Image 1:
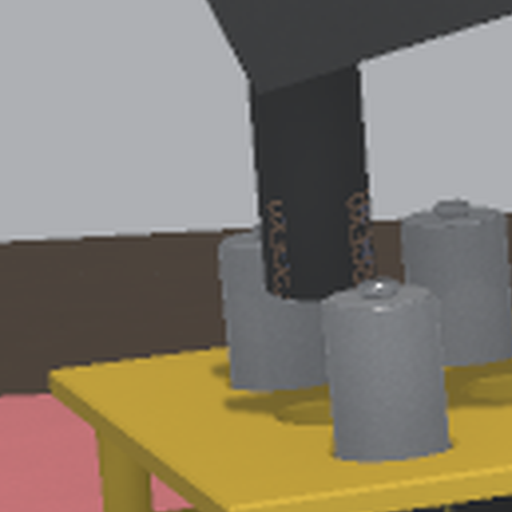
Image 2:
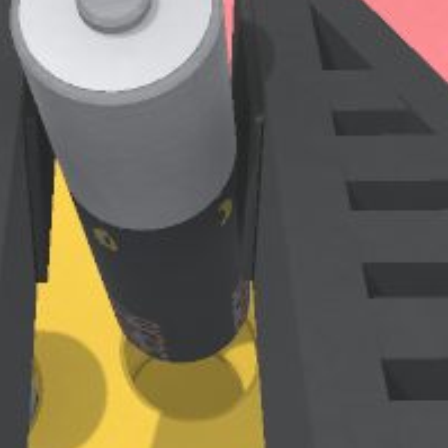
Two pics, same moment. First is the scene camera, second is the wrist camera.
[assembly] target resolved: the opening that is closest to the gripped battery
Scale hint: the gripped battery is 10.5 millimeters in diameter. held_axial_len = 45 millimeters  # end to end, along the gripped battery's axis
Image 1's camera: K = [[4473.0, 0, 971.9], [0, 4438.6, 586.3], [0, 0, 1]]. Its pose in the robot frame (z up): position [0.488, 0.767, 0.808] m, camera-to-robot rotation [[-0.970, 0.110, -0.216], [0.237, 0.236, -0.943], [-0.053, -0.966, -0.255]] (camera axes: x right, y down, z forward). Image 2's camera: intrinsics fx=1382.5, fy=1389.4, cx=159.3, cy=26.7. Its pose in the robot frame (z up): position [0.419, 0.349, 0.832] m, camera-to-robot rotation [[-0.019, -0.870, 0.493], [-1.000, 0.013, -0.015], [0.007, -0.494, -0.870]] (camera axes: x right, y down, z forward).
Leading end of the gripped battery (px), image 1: (321, 287)
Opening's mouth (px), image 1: (336, 411)
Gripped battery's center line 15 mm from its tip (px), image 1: (308, 134)
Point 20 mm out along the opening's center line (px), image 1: (317, 206)
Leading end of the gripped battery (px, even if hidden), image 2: (181, 296)
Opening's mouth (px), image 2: (191, 349)
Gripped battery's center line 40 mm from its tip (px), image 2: (124, 43)
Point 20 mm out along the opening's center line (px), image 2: (199, 266)
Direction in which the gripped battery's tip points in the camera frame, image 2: [0.09, 0.49, 0.87]
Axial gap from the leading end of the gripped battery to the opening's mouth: 12.3 mm
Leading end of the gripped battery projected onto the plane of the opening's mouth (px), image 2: (178, 344)
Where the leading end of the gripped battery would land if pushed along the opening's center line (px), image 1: (332, 413)
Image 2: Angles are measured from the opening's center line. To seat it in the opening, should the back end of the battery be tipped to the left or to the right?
right
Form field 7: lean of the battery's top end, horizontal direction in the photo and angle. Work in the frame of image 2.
Left, 5°
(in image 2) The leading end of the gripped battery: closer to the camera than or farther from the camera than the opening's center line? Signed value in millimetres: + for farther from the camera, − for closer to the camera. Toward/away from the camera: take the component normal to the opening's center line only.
0.3
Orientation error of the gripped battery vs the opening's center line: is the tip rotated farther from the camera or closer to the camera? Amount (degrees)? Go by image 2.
Farther, 1°
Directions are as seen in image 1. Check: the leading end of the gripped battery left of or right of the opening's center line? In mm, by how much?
Left, 0.4 mm
